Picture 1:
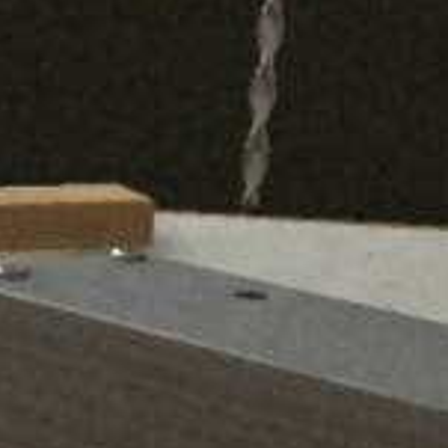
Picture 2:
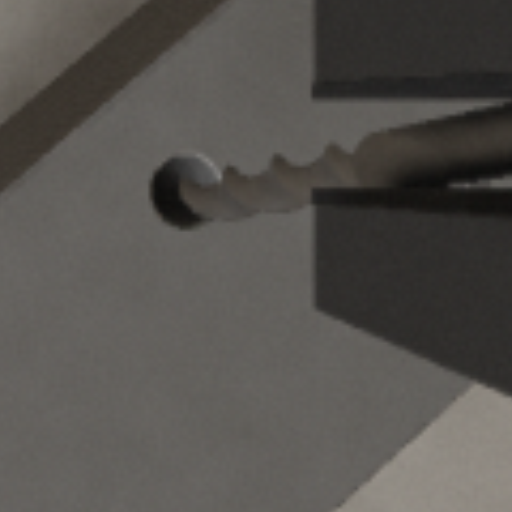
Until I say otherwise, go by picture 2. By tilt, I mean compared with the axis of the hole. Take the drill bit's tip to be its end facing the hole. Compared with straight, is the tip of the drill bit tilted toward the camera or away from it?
The tip is tilted 2° away from the camera.
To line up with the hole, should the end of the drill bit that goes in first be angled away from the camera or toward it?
toward
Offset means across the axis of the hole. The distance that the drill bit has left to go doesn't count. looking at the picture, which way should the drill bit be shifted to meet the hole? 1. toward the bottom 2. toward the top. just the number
2
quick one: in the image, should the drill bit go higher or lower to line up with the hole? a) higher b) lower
a
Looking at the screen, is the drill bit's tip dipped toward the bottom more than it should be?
Yes
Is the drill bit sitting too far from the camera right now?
No
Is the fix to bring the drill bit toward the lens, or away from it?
Away from the lens, 3 mm.
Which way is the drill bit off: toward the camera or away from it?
Toward the camera, 3 mm.
